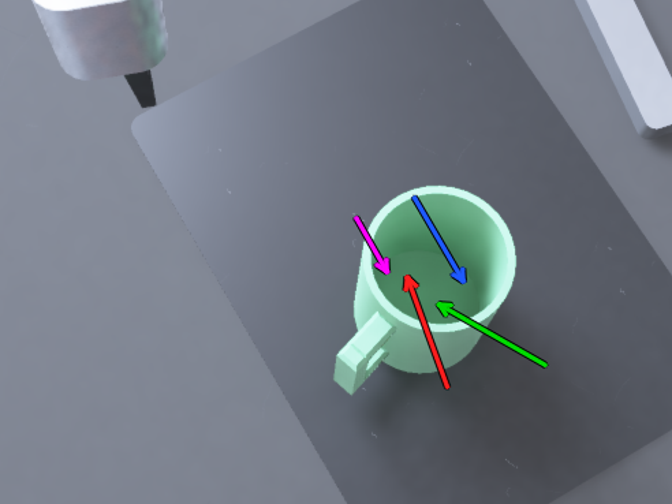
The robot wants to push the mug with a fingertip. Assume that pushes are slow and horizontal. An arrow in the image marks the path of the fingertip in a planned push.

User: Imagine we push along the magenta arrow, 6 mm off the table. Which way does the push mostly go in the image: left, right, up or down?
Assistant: down

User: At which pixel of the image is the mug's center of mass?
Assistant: (418, 297)

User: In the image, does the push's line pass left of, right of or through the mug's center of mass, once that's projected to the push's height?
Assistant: Through it

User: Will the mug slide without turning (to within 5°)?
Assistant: Yes.
